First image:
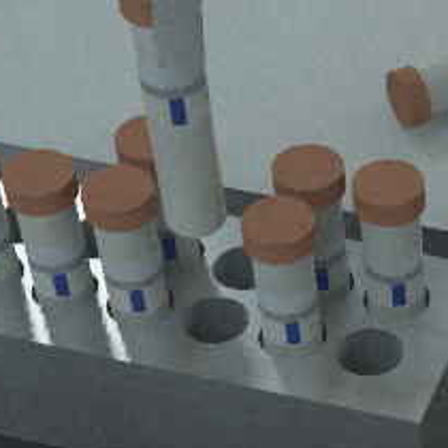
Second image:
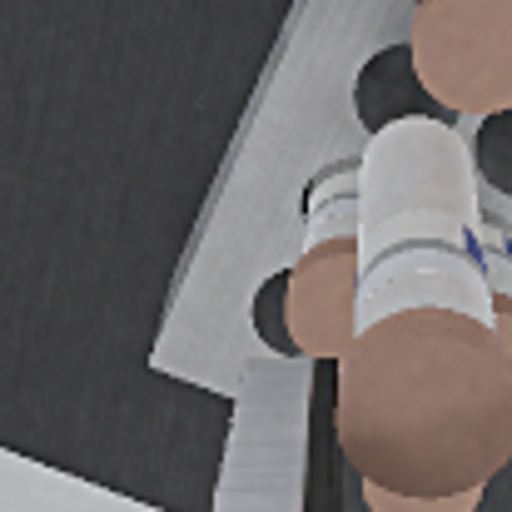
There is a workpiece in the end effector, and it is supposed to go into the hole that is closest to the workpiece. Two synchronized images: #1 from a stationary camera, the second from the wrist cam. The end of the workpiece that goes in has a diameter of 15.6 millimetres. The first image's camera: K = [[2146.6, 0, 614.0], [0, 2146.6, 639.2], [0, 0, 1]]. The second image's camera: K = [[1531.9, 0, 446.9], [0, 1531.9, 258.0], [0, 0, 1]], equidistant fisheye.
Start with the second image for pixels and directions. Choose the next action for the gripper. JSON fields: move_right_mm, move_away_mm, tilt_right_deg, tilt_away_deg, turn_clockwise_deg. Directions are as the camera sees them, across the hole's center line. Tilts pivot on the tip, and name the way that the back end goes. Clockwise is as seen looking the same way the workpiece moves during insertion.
{"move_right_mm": -0.6, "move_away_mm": 0.7, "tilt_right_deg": 0, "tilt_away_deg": 0, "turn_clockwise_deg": 0}
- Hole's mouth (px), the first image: (215, 320)
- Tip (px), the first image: (196, 219)
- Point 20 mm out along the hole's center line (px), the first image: (206, 263)
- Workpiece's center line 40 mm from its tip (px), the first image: (175, 90)
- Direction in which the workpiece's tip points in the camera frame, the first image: [-0.02, 0.63, 0.78]
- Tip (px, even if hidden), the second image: (416, 166)
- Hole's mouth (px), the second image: (409, 95)
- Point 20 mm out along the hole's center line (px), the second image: (410, 137)
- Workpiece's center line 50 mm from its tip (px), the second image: (424, 325)
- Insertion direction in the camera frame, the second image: [-0.04, -0.41, 0.91]
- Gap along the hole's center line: 34 mm
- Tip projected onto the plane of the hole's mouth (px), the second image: (412, 91)
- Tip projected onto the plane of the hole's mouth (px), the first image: (213, 318)
